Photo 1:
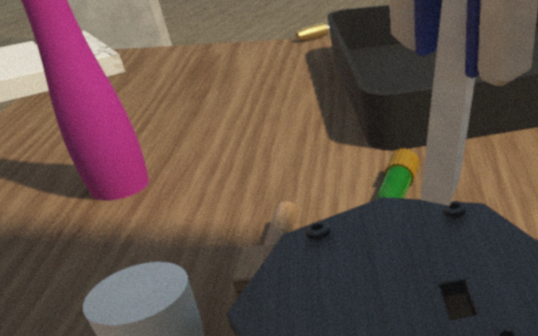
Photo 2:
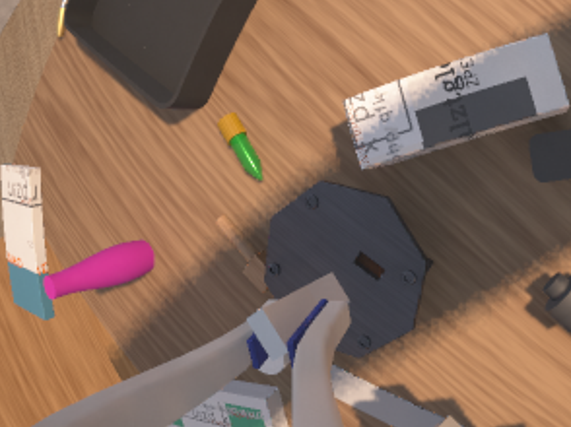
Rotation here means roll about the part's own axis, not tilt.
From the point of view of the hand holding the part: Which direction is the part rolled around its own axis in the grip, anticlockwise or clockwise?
anticlockwise

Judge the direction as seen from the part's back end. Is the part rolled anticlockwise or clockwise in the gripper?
anticlockwise

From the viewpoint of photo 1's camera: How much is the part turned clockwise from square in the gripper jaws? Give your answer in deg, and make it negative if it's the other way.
-29.6
